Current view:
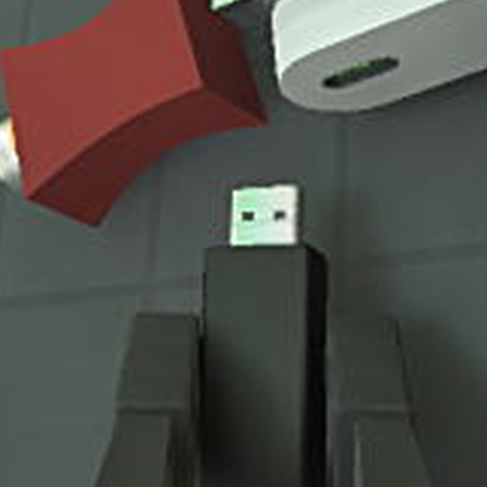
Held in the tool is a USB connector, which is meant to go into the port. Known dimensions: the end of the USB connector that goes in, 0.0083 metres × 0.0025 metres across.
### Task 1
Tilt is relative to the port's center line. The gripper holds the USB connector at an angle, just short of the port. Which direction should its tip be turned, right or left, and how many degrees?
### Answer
Left, 7 degrees
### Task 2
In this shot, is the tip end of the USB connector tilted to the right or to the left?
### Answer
It's tilted to the right.
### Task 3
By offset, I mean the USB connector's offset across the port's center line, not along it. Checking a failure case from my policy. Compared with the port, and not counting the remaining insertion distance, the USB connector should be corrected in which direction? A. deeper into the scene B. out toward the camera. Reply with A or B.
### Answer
B
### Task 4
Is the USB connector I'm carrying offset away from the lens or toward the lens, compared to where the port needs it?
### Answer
It's offset away from the lens.
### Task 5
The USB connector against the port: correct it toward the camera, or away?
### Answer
toward the camera
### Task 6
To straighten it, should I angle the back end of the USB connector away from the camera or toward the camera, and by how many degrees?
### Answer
Toward the camera, 9 degrees
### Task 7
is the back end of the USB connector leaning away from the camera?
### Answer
yes
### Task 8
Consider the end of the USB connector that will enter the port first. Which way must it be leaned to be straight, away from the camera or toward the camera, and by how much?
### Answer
Away from the camera, 9°
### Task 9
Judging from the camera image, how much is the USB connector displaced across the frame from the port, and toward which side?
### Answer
12 mm toward the left
